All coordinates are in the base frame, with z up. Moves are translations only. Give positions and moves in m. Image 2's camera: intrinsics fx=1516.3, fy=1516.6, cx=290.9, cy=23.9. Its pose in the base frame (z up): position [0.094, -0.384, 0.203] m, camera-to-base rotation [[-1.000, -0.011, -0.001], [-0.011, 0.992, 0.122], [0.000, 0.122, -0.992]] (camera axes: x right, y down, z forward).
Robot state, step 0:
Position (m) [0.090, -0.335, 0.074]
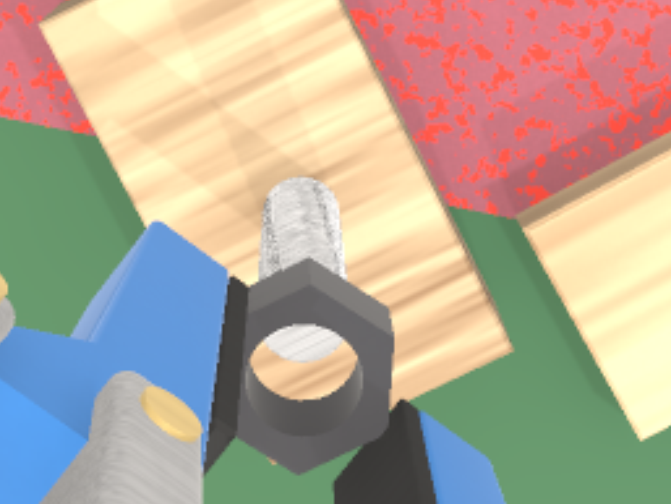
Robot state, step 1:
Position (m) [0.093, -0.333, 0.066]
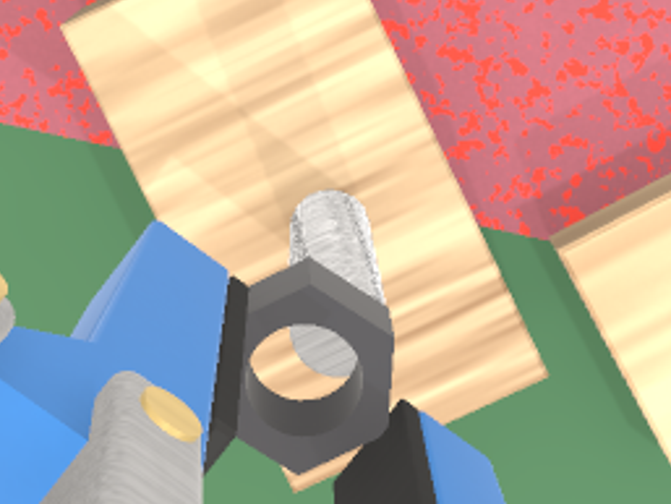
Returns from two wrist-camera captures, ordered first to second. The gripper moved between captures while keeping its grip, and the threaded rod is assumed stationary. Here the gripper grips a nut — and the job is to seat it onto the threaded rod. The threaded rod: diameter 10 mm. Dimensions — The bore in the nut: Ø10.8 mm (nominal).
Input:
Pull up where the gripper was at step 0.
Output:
[0.090, -0.335, 0.074]
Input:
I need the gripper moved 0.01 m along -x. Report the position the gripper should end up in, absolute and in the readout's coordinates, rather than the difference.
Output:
[0.083, -0.333, 0.066]
